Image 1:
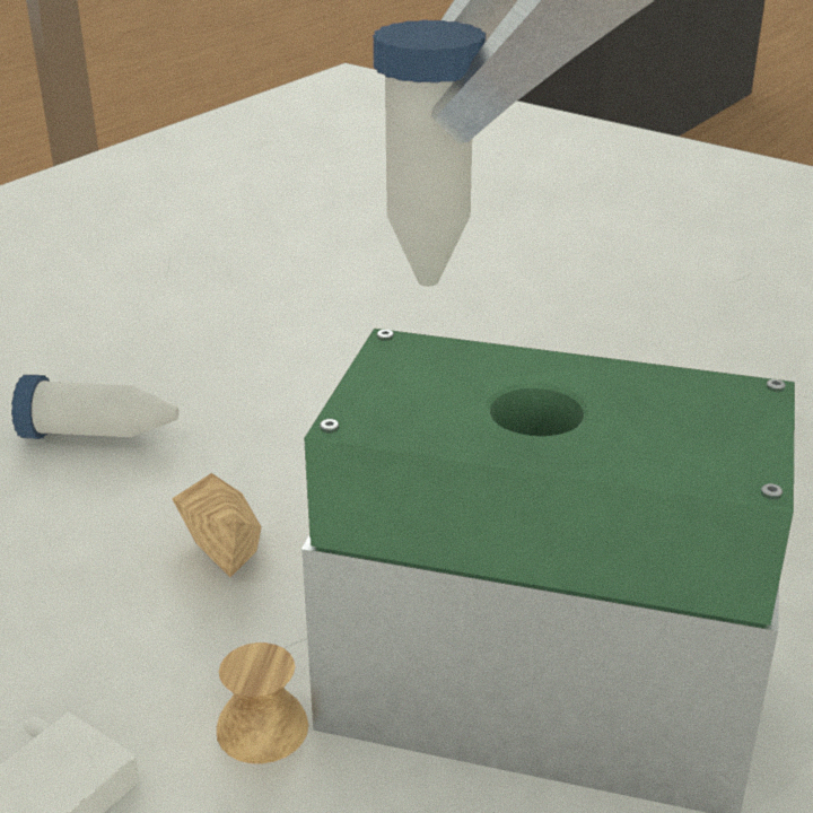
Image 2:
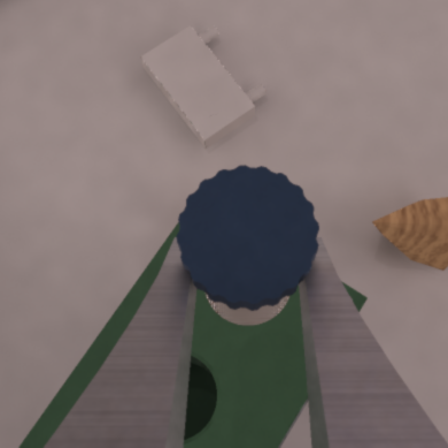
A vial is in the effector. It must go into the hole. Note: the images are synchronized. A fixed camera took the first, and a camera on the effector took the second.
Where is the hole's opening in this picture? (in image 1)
(536, 408)

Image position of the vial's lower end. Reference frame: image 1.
(428, 282)

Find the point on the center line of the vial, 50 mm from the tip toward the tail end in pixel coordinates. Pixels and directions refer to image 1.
(429, 102)

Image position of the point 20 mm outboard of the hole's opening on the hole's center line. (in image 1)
(540, 345)

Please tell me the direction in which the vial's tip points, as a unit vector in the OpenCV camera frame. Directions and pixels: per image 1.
[0.00, 0.85, 0.52]

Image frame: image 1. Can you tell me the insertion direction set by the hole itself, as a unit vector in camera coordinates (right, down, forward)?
[0.00, 0.85, 0.52]

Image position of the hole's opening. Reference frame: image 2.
(174, 396)

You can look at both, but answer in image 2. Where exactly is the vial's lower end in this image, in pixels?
(248, 295)

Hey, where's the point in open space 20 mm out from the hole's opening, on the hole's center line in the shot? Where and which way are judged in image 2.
(167, 391)

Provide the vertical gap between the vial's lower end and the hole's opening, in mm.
32 mm

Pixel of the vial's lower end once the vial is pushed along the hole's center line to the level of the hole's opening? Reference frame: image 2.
(248, 314)

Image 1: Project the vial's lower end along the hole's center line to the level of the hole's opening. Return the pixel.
(427, 383)

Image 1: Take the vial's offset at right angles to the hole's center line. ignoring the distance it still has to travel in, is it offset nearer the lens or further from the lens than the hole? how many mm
further from the lens, 12 mm

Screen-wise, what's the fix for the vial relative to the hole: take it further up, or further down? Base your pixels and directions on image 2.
Take it further down on the screen.

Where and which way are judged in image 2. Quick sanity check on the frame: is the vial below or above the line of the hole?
Above
